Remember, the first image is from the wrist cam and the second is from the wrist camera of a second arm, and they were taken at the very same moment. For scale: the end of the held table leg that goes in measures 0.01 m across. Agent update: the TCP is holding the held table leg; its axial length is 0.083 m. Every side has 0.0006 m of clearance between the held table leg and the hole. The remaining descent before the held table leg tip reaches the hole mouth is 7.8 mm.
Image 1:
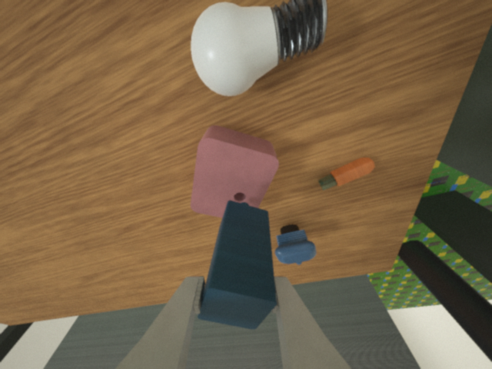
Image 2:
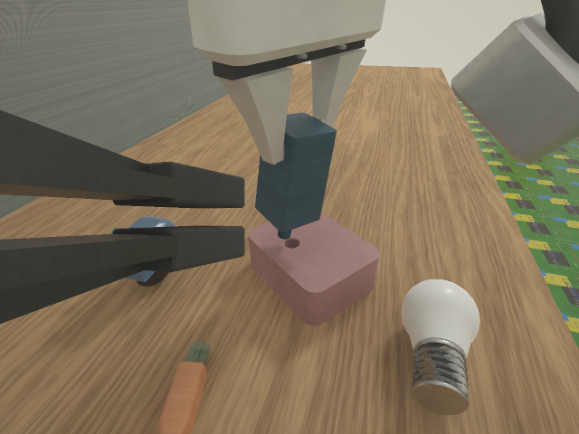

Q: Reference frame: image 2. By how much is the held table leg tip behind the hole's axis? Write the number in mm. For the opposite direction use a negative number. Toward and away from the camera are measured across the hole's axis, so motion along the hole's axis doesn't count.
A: -0.9
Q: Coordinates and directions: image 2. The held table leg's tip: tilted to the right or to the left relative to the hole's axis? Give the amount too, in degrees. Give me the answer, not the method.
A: left, 8 degrees
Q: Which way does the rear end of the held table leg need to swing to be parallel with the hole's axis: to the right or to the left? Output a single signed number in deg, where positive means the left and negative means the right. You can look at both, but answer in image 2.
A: 8
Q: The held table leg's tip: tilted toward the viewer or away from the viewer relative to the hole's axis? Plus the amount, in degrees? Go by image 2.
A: away, 2 degrees
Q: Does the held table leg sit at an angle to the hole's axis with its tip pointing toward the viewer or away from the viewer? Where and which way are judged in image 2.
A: away
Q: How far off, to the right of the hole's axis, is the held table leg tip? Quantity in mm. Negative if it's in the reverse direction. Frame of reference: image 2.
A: -5.6
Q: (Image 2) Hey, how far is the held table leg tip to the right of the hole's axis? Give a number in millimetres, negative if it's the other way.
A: -5.6
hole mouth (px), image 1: [239, 197]
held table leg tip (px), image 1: [244, 206]
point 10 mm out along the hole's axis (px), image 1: [239, 204]
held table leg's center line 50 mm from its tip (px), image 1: [239, 251]
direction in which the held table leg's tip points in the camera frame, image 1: [0.05, -0.49, 0.87]
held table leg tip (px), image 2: [284, 235]
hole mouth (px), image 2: [291, 242]
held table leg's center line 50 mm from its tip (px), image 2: [292, 174]
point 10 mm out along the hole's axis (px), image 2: [291, 232]
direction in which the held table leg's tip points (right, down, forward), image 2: [-0.12, 0.80, 0.58]
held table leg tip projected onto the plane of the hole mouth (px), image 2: [284, 243]
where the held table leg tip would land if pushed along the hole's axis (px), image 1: [244, 200]
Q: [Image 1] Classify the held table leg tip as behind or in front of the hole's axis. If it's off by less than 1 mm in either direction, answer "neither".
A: behind
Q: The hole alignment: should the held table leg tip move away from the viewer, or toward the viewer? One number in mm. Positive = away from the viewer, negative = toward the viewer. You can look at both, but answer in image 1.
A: -3.7
